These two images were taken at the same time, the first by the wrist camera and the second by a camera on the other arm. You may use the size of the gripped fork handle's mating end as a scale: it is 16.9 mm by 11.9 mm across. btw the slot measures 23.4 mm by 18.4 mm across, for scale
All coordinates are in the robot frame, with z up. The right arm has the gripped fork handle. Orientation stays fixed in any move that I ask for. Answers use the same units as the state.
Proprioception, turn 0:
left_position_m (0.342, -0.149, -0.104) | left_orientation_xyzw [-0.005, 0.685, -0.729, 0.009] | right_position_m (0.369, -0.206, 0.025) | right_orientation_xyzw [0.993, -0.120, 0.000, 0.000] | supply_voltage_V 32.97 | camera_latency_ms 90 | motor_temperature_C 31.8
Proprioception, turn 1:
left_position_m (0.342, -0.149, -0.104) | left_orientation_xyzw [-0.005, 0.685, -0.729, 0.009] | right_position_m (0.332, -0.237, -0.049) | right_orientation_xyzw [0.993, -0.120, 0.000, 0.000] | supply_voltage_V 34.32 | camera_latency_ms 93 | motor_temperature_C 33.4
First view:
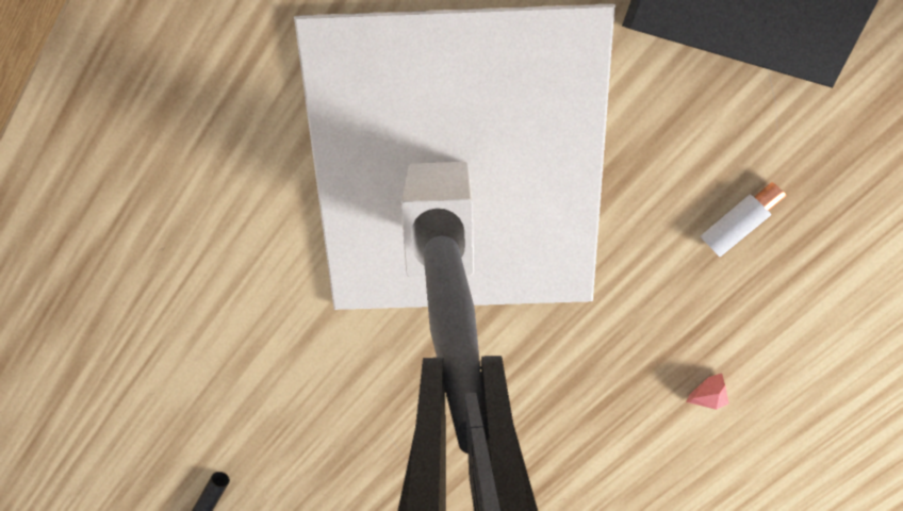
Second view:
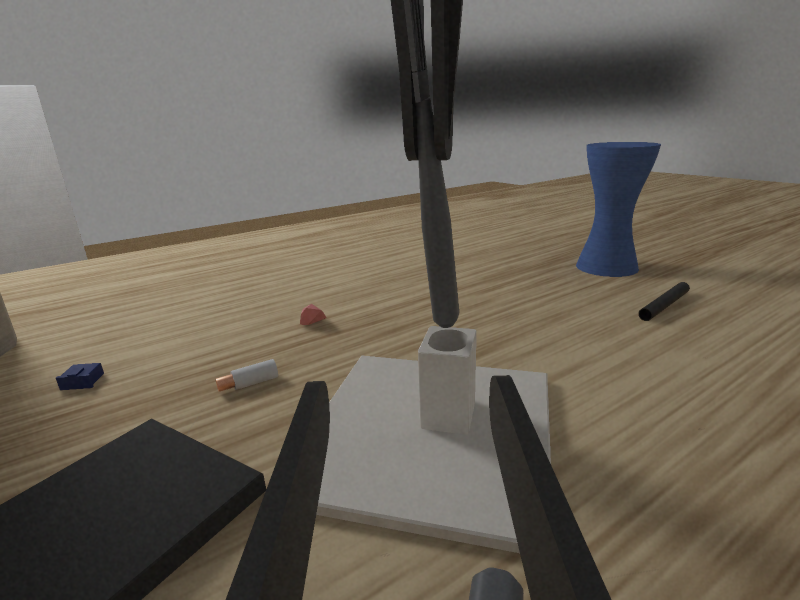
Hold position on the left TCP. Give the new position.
(0.342, -0.149, -0.104)
